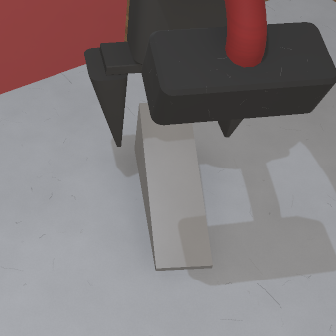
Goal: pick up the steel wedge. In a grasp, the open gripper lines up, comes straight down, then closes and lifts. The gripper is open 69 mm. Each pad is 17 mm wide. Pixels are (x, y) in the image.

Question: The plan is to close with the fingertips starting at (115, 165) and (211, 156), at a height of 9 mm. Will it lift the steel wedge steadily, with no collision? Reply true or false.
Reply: true
